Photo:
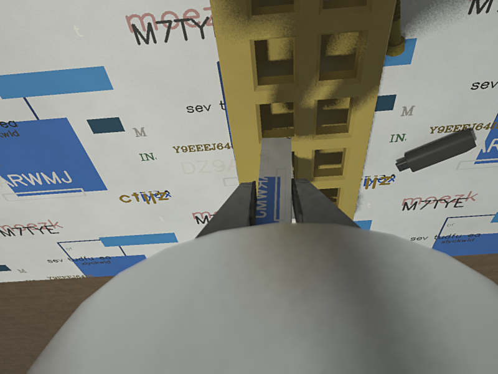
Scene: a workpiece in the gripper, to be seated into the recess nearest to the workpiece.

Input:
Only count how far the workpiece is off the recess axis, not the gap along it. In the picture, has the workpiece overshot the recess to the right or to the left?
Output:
It has overshot to the left.

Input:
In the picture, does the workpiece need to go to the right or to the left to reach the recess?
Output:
It needs to go to the right.

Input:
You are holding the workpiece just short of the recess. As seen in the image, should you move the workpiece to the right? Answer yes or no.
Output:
Yes

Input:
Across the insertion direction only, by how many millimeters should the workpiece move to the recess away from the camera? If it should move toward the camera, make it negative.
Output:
+1.2 mm

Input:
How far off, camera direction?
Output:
1.2 mm too close to the camera.

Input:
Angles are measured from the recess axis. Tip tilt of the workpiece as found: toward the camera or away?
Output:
As found, the tip is tilted 4° away from the camera.

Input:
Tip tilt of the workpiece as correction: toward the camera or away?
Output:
As correction, the tip should be tilted 4° toward the camera.

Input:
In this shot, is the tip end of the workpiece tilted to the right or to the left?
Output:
It's tilted to the right.

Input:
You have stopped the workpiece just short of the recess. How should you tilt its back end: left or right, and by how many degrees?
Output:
Right, 5°
